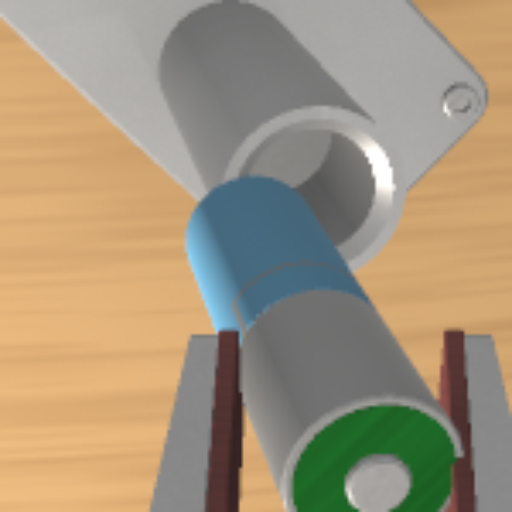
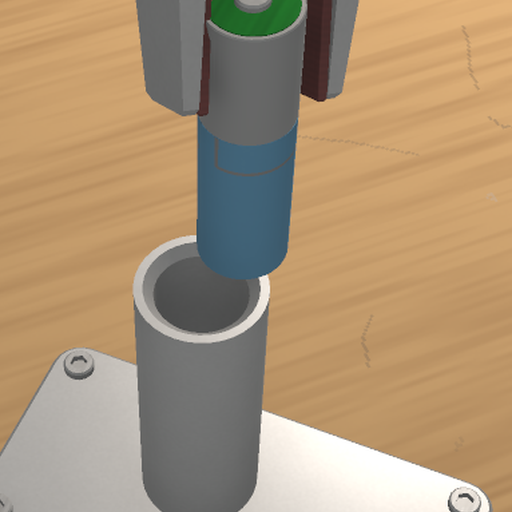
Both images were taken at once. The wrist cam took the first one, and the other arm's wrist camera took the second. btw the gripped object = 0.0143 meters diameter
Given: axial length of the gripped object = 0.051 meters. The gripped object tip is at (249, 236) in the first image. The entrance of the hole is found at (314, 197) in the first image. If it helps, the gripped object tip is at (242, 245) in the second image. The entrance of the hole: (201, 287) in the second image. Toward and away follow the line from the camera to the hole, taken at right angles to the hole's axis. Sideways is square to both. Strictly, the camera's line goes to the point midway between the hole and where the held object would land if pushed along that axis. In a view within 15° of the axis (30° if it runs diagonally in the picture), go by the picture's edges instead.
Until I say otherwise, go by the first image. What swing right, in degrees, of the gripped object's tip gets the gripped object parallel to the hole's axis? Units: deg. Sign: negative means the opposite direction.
0
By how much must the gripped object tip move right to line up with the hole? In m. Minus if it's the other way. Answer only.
+0.008
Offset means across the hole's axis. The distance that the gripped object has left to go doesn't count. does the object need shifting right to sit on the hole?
yes
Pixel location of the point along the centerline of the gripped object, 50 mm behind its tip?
(375, 479)
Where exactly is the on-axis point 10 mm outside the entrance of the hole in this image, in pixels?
(336, 230)
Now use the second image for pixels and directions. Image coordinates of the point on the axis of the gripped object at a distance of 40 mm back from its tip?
(250, 58)
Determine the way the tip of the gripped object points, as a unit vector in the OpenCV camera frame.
[-0.01, 0.60, 0.80]
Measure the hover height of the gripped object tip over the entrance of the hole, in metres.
0.004 m
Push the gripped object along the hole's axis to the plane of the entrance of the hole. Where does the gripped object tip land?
(241, 259)
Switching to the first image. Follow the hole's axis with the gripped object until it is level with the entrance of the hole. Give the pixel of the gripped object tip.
(243, 224)
